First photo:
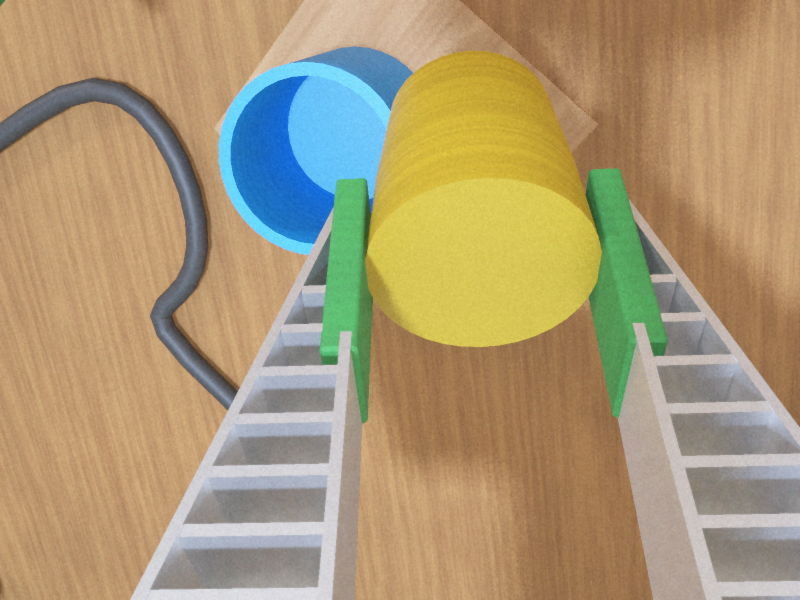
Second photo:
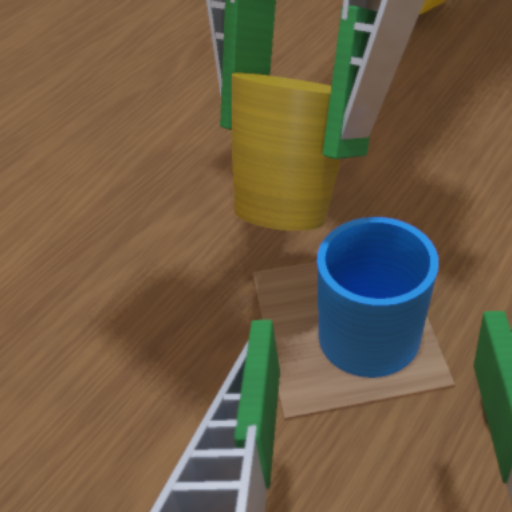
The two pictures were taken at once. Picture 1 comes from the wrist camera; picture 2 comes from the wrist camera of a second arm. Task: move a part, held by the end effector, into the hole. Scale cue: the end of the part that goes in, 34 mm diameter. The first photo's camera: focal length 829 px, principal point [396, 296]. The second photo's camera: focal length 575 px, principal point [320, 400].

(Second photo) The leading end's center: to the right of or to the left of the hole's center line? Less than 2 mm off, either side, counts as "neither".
left
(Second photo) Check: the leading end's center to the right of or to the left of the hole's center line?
left
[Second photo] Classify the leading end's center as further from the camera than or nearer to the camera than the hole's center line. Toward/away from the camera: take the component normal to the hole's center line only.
further
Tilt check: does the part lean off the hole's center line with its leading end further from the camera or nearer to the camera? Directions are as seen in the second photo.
nearer
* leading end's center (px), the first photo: [469, 123]
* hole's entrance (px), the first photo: [310, 162]
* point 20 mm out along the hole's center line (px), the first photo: [279, 185]
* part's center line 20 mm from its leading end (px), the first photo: [475, 192]
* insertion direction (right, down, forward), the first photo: [0.19, -0.35, 0.92]
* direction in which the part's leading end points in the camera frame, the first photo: [0.01, -0.72, 0.69]
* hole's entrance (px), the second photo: [377, 258]
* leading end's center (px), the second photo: [280, 216]
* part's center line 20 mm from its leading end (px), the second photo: [286, 151]
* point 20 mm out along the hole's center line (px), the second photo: [382, 210]
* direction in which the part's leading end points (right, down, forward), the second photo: [-0.14, 0.83, 0.53]
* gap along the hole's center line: 0.0070 m
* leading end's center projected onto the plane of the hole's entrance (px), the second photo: [281, 232]
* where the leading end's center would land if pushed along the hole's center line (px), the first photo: [473, 117]
